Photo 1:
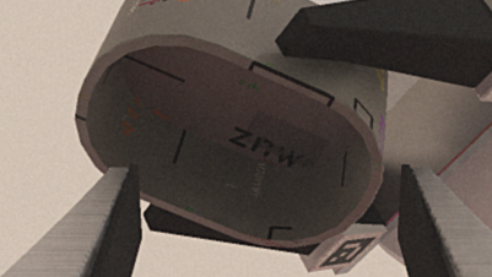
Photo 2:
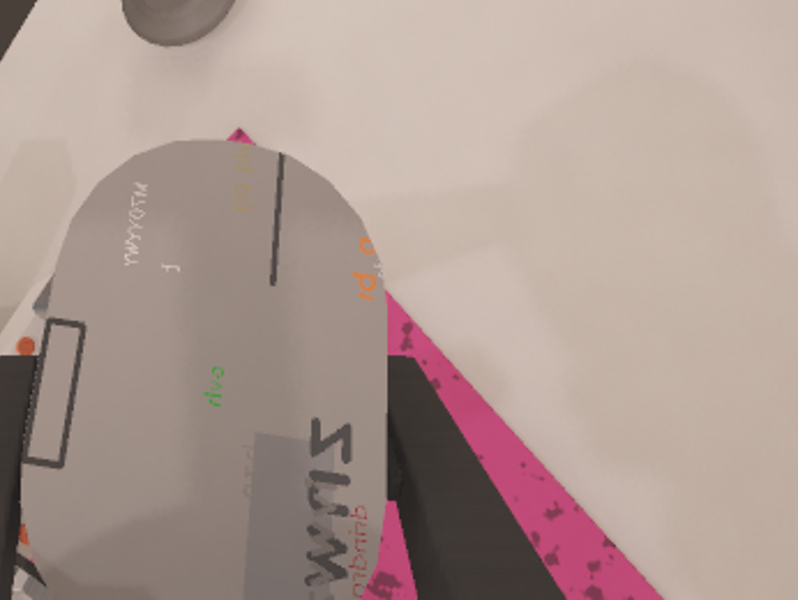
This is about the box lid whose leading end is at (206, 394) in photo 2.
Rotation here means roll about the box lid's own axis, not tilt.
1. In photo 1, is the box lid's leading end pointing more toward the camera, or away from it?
toward
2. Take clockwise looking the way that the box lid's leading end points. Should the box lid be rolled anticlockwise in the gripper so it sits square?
yes
